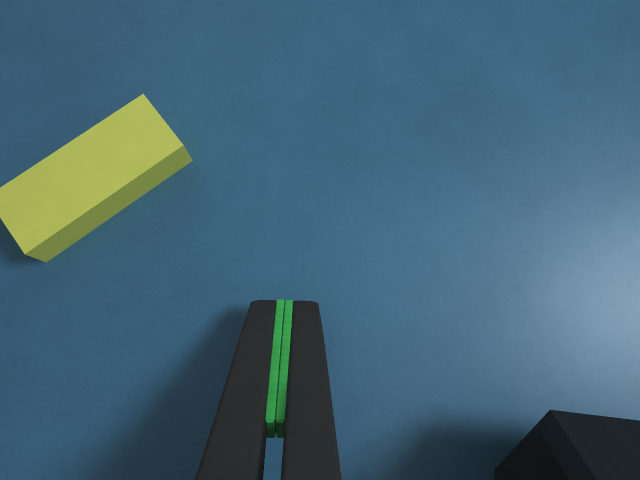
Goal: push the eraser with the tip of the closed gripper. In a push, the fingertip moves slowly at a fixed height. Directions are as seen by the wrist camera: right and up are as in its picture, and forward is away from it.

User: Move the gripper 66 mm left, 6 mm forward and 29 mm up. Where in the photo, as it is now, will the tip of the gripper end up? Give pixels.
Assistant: (54, 200)

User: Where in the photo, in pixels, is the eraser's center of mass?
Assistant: (95, 177)

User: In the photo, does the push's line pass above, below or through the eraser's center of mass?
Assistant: Below it

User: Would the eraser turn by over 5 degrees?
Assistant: Yes.
